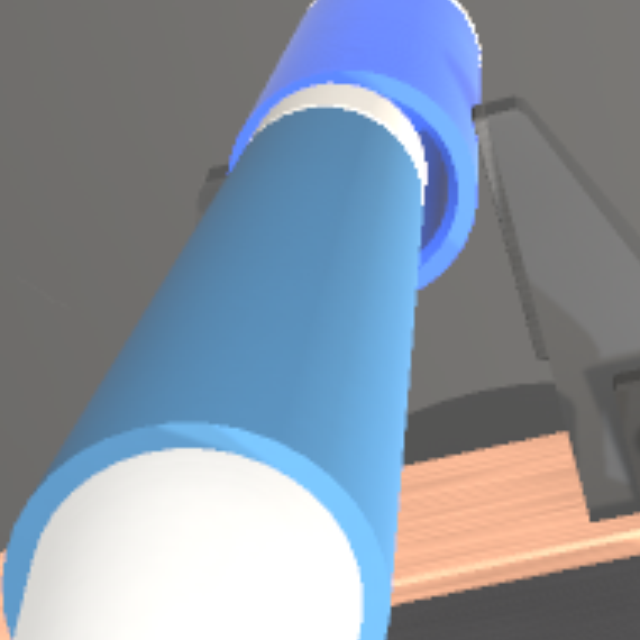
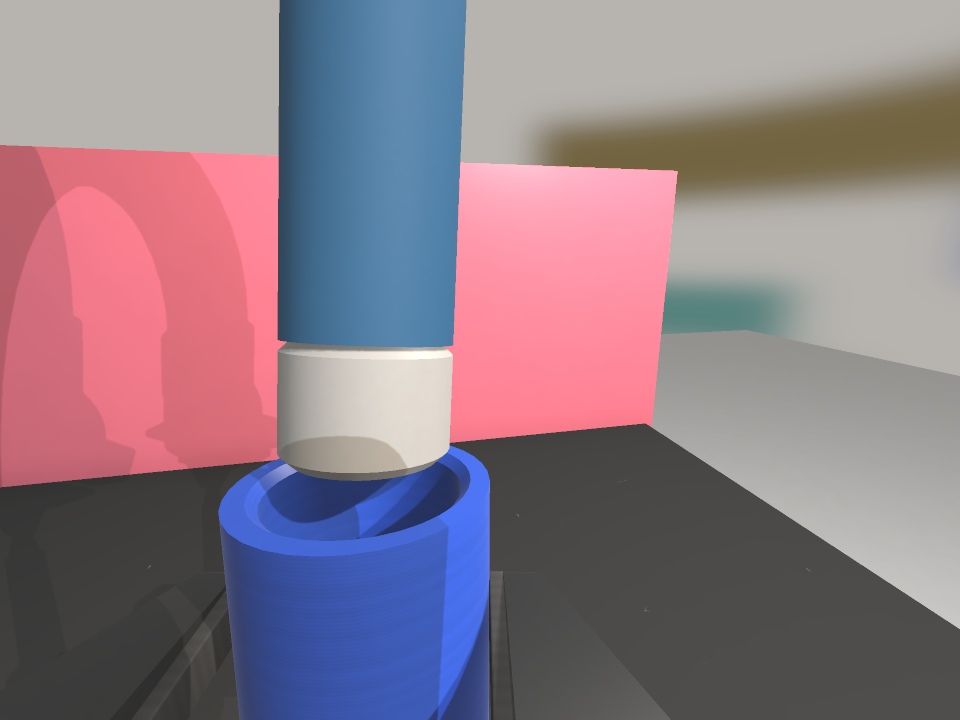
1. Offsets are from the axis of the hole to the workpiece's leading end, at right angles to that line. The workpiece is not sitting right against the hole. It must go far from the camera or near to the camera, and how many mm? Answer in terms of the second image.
Near to the camera, by 3 mm.

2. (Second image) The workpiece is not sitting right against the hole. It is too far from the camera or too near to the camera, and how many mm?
Too far from the camera, by 3 mm.

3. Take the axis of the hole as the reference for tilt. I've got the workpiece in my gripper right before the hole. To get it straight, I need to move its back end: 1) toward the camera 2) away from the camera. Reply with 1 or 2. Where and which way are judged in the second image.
1

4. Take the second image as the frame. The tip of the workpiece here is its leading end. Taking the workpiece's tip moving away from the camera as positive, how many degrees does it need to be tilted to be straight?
4°

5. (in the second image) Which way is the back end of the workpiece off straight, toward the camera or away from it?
Away from the camera, by 4°.

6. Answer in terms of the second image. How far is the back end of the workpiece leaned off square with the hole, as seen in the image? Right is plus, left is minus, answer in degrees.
4°
